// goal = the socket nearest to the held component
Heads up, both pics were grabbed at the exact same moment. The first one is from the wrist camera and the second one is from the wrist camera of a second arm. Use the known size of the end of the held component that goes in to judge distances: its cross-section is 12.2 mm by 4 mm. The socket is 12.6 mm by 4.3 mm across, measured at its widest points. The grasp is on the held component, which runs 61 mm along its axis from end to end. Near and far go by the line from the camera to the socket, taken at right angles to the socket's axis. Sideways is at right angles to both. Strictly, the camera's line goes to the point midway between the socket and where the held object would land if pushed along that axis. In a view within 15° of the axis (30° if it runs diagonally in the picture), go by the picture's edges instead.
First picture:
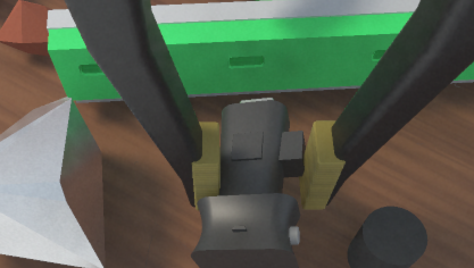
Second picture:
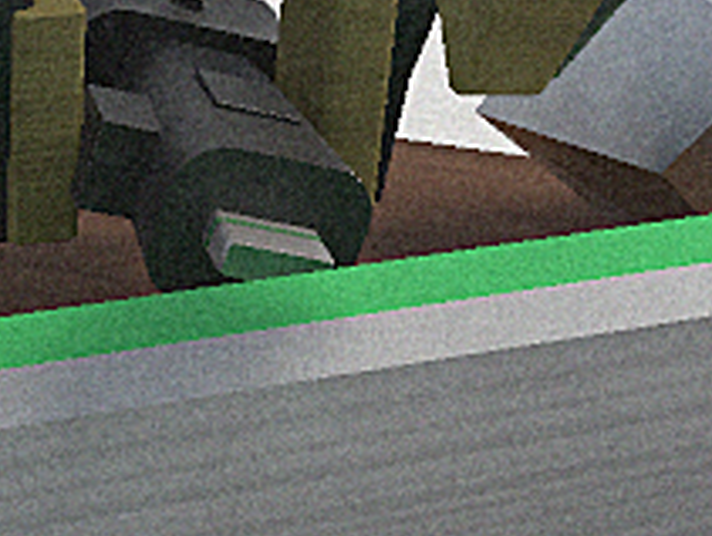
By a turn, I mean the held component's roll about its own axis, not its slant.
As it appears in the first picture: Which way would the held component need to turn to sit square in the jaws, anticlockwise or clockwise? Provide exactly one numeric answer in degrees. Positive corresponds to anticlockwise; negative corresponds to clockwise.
-16

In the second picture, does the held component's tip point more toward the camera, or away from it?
Toward

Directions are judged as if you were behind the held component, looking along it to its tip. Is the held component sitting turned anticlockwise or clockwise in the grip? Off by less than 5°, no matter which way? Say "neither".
Anticlockwise
